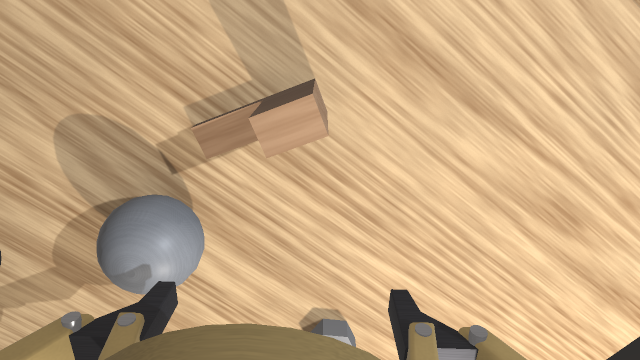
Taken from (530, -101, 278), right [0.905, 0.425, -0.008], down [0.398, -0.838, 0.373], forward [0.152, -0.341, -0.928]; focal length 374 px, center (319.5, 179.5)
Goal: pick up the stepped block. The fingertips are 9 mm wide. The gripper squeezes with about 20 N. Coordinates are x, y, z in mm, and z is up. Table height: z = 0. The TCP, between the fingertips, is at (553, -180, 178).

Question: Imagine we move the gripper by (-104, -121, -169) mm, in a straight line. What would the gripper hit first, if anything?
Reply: The ball

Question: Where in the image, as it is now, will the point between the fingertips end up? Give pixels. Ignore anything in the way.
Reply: (128, 223)

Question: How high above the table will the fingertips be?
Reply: 9 mm
